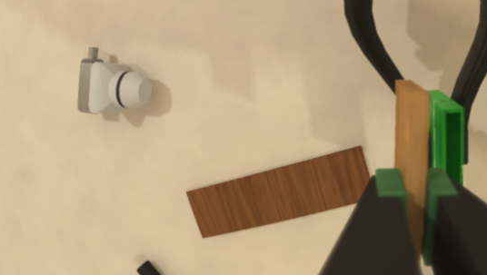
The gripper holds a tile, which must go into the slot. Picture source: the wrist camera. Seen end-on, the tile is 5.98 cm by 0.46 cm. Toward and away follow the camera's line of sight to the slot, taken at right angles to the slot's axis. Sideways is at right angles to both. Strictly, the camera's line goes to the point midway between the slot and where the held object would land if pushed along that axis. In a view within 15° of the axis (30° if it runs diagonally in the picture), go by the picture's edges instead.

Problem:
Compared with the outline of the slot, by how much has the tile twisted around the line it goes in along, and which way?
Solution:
Clockwise, 4°.
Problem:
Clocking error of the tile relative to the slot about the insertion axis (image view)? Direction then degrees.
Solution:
CW 4 deg
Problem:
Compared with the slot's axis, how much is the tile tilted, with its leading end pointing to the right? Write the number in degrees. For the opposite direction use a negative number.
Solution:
0
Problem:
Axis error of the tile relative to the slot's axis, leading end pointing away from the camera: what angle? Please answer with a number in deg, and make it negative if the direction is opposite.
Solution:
+3
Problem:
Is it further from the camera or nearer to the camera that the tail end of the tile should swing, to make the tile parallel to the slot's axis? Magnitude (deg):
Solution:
further, 3 degrees
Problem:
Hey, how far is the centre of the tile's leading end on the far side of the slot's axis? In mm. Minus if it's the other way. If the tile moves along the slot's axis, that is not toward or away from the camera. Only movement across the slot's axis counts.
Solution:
-24.3
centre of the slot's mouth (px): (453, 188)
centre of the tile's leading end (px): (400, 174)
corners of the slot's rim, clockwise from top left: (445, 113), (460, 112), (457, 251), (444, 253)
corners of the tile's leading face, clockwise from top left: (395, 79), (410, 80), (403, 255), (390, 255)
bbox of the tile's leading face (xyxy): [390, 79, 410, 255]
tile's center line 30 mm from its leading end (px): (410, 213)
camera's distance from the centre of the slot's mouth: 15.1 cm
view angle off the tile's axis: 19 degrees
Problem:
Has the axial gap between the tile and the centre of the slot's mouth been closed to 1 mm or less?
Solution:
no
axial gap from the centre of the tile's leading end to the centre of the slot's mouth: 22.5 mm
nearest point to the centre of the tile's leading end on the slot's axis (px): (468, 214)
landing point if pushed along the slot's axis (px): (394, 152)
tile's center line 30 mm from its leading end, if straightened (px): (414, 218)
